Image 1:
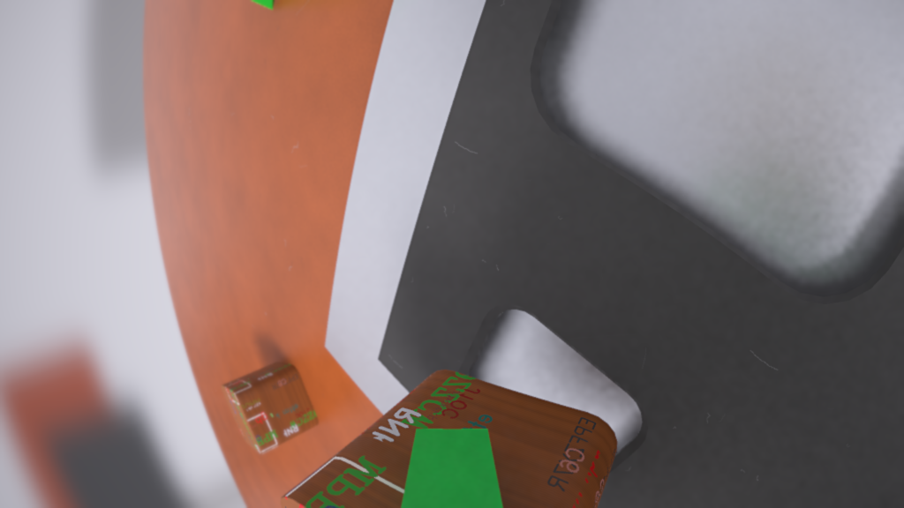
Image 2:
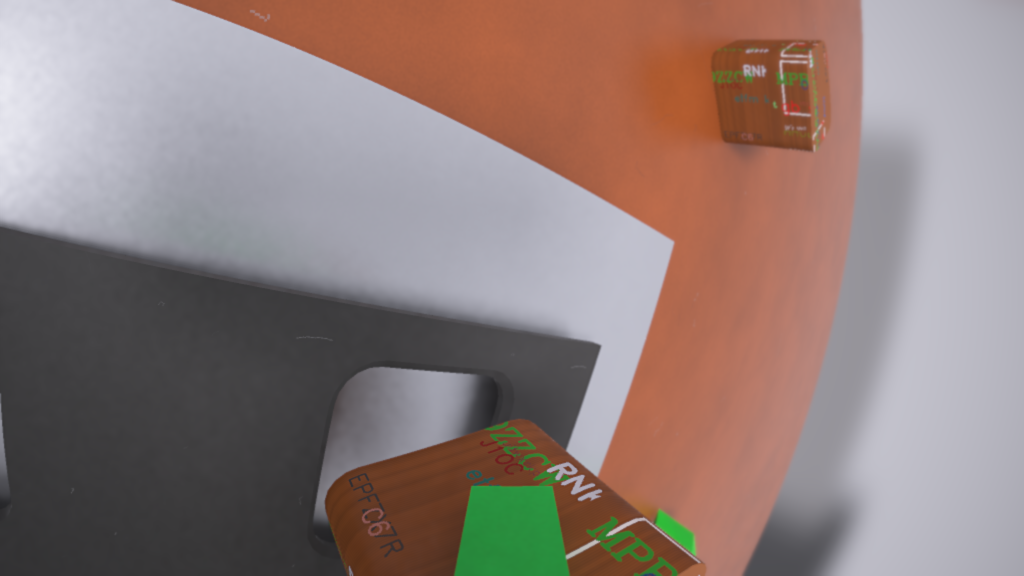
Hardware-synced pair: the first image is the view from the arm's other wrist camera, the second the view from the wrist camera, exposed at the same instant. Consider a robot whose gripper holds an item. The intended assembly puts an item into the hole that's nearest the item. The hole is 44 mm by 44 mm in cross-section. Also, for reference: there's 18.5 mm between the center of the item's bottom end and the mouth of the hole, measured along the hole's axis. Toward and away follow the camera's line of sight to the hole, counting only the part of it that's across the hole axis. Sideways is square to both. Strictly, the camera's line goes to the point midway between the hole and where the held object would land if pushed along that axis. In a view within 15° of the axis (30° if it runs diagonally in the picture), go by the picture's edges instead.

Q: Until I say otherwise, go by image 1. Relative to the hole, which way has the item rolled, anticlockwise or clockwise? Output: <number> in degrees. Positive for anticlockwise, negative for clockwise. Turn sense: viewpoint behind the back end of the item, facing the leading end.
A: 23

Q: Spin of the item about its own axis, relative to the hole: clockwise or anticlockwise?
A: anticlockwise

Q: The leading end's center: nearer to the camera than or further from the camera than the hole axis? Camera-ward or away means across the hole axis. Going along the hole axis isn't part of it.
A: nearer

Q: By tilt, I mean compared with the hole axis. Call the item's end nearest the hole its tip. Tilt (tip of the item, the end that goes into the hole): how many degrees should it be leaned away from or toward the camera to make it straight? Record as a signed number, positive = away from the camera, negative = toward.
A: -5°

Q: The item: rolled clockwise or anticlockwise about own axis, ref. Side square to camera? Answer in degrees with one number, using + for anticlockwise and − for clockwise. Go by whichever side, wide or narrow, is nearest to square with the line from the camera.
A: 18
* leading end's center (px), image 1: (509, 465)
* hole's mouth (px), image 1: (534, 414)
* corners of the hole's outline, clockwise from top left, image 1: (502, 297), (654, 422), (558, 504), (448, 404)
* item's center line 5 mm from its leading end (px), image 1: (499, 480)
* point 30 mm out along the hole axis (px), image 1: (454, 486)
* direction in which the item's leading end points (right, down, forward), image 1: [0.52, -0.28, 0.81]
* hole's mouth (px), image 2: (417, 467)
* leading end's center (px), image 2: (446, 528)
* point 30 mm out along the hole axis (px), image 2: (508, 546)
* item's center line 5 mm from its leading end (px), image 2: (458, 545)
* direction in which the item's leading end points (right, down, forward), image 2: [-0.52, -0.28, 0.81]
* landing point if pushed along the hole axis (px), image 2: (397, 478)
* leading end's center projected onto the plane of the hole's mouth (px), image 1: (553, 421)
